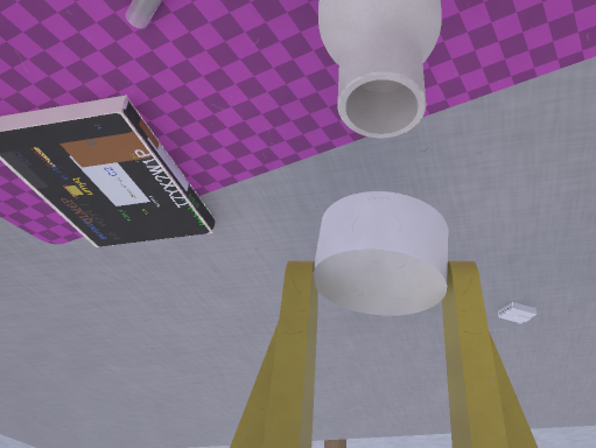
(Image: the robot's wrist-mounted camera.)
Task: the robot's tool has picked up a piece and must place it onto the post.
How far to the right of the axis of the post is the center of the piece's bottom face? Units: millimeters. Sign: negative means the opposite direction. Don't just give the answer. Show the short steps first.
Leading end at [384, 229], post at [381, 108]
Gap along the axis ≈ 26.4 mm
Pushed straight on, it lands at [382, 121]
Its miss has a component of 0.1 px to the right
Scale that way ≈ 5.03 px/mm
Offset = 0.1 / 5.03 = 0.0 mm
So: 0.0
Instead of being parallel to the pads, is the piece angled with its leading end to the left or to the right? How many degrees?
right, 6°
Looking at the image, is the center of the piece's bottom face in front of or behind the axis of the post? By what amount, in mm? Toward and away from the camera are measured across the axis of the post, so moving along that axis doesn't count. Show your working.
Leading end at [384, 229], post at [381, 108]
Gap along the axis ≈ 26.4 mm
Pushed straight on, it lands at [382, 121]
Its miss has a component of 13.7 px away from the viewer
Scale that way ≈ 3.7 px/mm
Offset = 13.7 / 3.7 = 3.7 mm
So: behind, 3.7 mm
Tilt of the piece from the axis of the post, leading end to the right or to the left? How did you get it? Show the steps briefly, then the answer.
Leading end at [384, 229]
10 mm back along its center line: [379, 279]
If it were straight, that would be at [385, 279]
The difference has a component of 5.9 px to the left
At about 6.04 px/mm, that's 5.9 / 6.04 = 1.0 mm
Its back end leans asin(1.0 / 10) = 6° that way, so its leading end points to the right
So: right
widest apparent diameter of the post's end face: 88 px
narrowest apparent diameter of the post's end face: 66 px
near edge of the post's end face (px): [381, 73]
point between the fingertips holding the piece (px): [380, 268]
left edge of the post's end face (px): [337, 109]
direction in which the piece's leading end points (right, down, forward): [0.10, -0.83, 0.55]
